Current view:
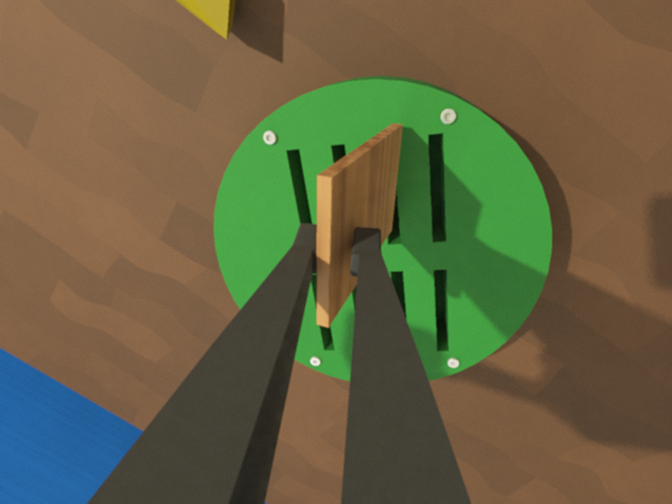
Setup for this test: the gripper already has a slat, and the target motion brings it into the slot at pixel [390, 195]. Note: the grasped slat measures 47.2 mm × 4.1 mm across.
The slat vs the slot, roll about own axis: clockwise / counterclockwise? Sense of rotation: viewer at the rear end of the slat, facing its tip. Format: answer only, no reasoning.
clockwise
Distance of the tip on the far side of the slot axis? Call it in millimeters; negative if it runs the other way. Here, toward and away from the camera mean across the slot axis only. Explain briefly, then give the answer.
Tip at (392, 180), slot at (390, 195)
Gap along the axis ≈ 4.5 mm
Pushed straight in, it lands at (392, 177)
Its miss has a component of 18.0 px closer to the camera
Scale that way ≈ 2.18 px/mm
Offset = 18.0 / 2.18 = 8.3 mm
So: -8.3
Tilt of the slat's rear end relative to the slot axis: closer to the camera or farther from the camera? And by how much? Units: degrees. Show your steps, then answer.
Tip at (392, 180)
50 mm back along its center line: (353, 224)
If it were straight, that would be at (384, 223)
The difference has a component of 7.7 px farther from the camera
At about 2.85 px/mm, that's 7.7 / 2.85 = 2.7 mm
Its rear end leans asin(2.7 / 50) = 3° that way, so its tip points closer to the camera
So: 3° farther
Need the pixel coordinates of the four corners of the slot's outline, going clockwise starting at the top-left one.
(378, 140), (392, 138), (400, 244), (388, 244)
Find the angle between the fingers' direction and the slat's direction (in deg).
17
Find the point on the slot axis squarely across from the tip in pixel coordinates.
(389, 198)
